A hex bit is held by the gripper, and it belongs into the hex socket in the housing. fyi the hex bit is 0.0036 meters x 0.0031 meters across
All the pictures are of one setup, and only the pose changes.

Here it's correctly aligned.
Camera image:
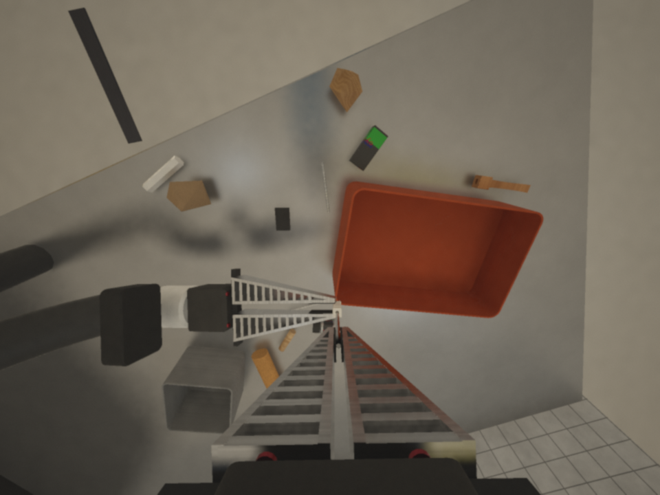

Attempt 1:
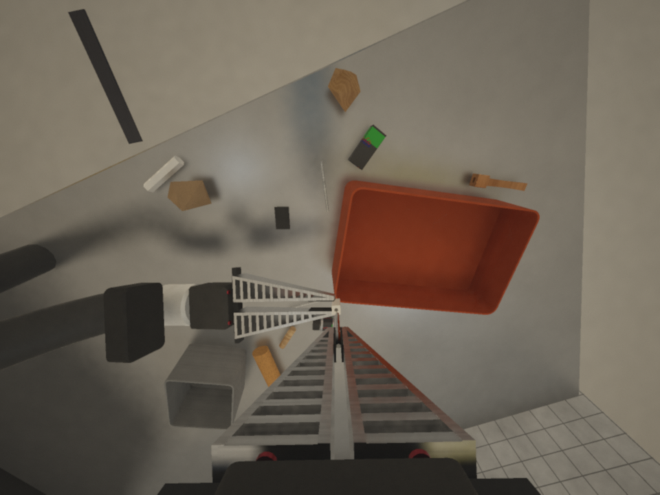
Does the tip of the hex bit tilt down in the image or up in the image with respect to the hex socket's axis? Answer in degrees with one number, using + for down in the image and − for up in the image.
0.0
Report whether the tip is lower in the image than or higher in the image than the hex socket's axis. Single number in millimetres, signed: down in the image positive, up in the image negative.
0.7
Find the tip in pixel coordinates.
[337, 313]
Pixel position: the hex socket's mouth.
[336, 310]
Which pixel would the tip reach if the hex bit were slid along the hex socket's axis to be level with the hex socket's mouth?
[337, 310]
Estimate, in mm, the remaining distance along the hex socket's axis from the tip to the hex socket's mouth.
Can't tell exactly from nearly end-on: probably 6 to 32 mm. A side view would settle it.

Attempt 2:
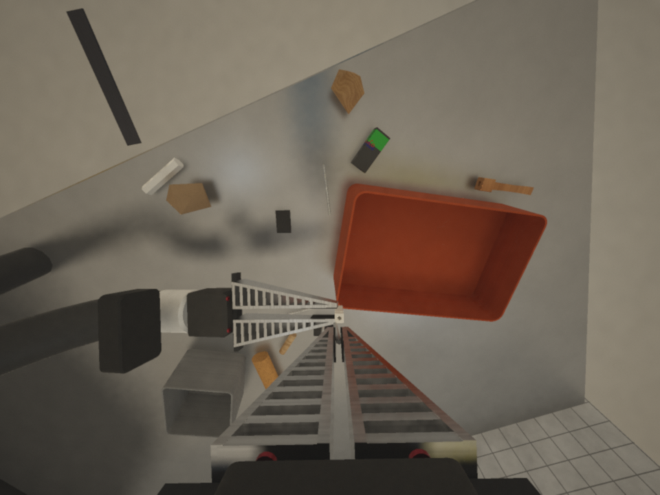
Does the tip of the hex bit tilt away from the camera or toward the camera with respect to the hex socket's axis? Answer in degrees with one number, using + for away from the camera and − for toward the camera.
8.5
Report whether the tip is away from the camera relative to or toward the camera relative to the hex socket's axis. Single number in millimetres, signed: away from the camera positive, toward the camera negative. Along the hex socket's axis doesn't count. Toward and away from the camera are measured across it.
4.0
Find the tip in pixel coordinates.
[335, 323]
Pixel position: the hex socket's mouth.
[339, 318]
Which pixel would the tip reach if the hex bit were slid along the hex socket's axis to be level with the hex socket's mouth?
[335, 322]
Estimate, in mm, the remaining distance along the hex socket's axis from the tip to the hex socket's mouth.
Can't tell exactly at this size: probably 0 to 23 mm. A closer look would help.

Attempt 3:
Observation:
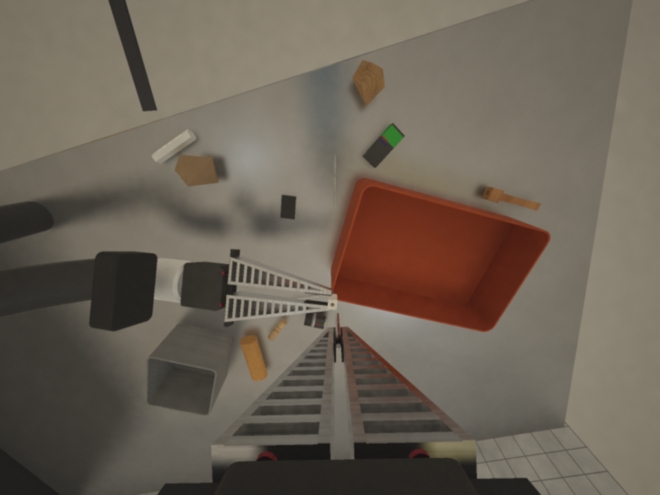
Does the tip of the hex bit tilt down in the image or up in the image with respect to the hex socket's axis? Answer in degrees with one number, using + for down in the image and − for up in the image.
0.0
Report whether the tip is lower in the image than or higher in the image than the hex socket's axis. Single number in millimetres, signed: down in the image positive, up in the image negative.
8.5
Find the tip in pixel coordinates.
[337, 314]
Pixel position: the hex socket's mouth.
[332, 304]
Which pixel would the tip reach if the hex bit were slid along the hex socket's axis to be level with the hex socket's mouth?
[337, 313]
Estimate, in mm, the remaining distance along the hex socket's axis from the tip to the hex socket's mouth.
Can't tell exactly from nearly end-on: probably 0 to 22 mm. A side view would settle it.

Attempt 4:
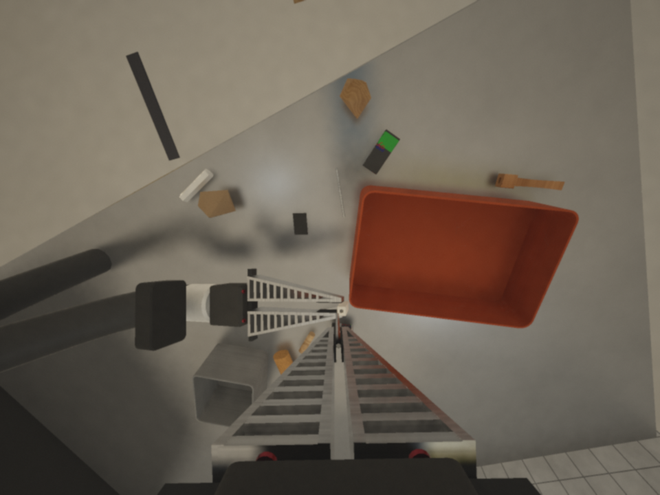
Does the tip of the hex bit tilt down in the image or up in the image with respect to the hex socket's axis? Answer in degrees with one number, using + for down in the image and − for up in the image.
-2.3
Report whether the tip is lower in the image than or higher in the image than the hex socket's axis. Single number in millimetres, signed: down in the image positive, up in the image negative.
0.7
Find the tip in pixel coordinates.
[337, 314]
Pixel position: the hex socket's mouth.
[341, 311]
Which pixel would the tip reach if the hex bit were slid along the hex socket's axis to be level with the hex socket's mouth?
[338, 311]
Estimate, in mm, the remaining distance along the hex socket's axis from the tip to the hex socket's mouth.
Can't tell exactly from nearly end-on: probably 6 to 31 mm. A side view would settle it.

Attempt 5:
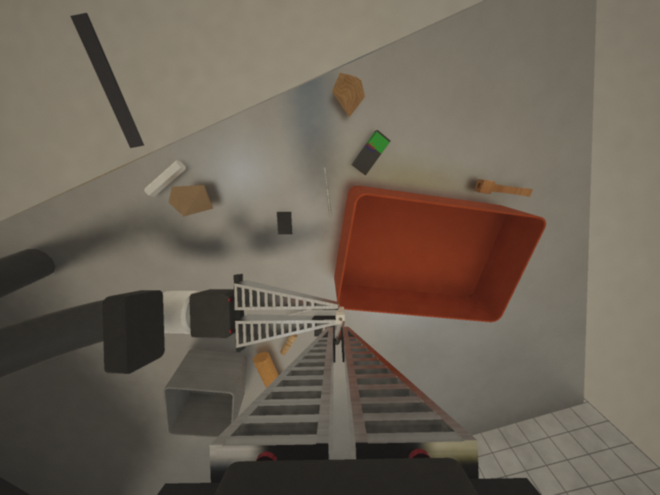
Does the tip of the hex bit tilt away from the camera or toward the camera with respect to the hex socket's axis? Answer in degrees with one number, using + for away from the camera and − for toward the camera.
7.8
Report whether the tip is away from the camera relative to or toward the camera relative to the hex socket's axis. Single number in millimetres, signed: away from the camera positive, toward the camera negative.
1.2
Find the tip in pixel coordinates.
[343, 322]
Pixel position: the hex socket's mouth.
[340, 319]
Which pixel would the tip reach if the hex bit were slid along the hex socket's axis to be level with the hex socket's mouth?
[343, 320]
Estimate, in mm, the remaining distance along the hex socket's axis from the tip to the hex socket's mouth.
Can't tell exactly at this size: probably 1 to 27 mm. A closer look would help.

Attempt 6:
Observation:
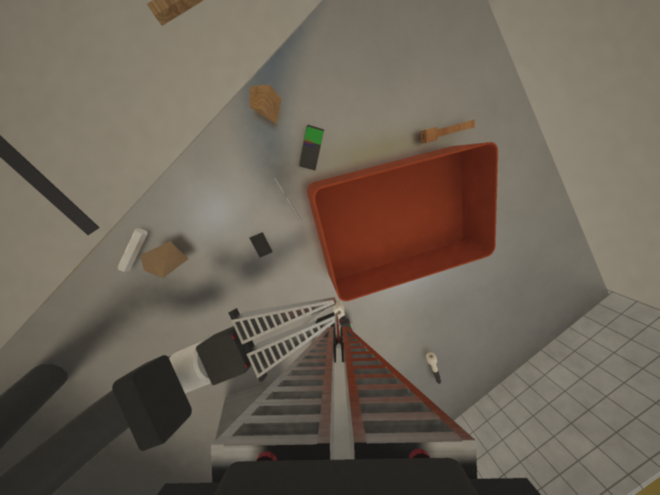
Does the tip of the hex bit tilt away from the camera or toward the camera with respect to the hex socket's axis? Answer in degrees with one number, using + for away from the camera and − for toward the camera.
0.2
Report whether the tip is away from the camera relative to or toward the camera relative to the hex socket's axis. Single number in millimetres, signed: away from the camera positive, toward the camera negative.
-1.0
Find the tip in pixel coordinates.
[336, 314]
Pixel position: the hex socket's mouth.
[339, 312]
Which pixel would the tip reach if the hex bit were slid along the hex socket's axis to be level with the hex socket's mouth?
[336, 311]
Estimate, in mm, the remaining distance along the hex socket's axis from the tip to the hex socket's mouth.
Can't tell exactly at this size: probably 4 to 29 mm. A closer look would help.

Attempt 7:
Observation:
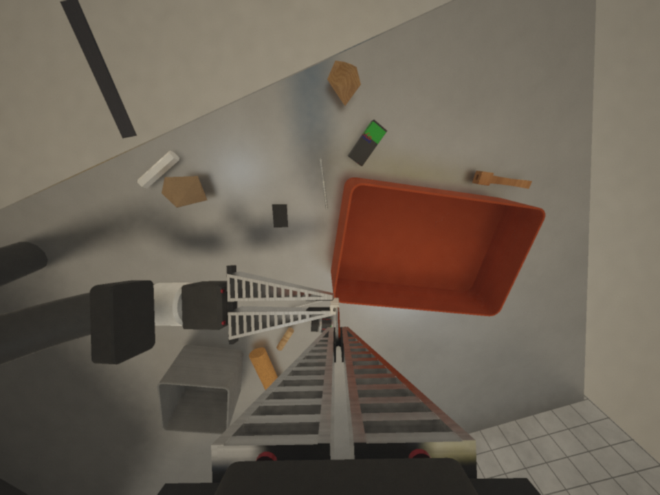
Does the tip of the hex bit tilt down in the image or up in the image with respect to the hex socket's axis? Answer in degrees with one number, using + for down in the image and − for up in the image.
-5.7
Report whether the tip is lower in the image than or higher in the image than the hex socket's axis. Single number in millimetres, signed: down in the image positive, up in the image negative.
-1.2
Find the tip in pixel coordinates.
[337, 308]
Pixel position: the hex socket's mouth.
[334, 309]
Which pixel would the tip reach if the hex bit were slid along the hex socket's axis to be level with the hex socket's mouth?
[337, 308]
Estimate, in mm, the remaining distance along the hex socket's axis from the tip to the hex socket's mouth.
Can't tell exactly from nearly end-on: probably 0 to 20 mm. A side view would settle it.
